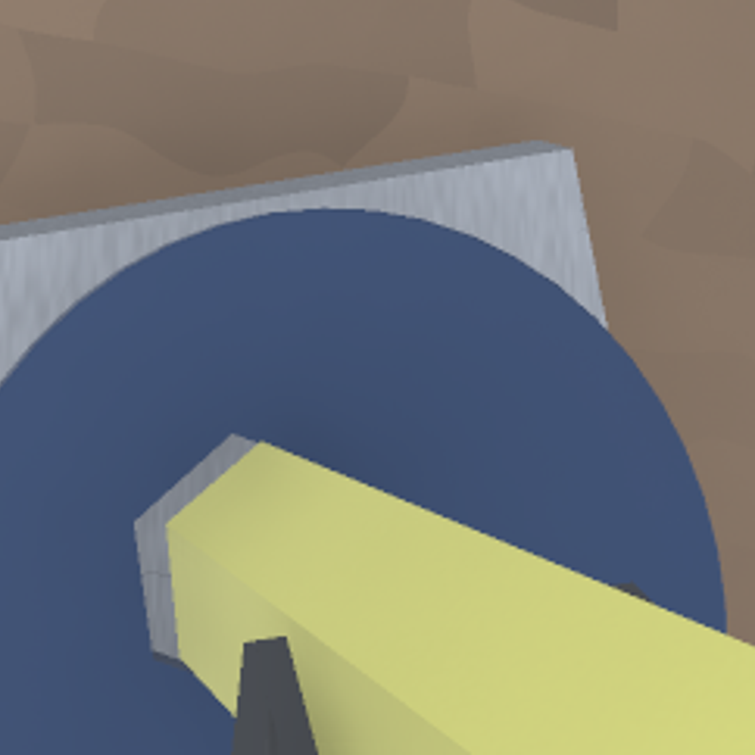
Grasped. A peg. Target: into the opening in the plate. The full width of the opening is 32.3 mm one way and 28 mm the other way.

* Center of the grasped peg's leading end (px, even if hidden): (272, 567)
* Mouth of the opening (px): (253, 566)
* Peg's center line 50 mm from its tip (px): (462, 695)
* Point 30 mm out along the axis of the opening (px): (321, 636)
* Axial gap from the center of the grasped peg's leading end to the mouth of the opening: 1.8 mm
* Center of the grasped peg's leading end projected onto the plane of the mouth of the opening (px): (268, 563)
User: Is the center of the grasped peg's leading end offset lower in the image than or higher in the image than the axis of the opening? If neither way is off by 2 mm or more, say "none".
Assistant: none
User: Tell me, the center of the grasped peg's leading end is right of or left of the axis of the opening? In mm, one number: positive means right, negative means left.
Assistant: +2.0
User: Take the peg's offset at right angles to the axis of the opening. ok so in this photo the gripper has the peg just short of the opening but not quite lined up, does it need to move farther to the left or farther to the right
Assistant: farther to the left
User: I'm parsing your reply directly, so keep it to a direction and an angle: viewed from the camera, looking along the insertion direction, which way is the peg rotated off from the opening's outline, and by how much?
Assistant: clockwise 3°
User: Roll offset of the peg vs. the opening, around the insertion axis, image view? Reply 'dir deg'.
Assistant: cw 3
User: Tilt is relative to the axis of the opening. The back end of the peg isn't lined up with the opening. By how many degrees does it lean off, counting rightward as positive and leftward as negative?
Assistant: +5°
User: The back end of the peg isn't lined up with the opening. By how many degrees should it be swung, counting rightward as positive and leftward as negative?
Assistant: -5°
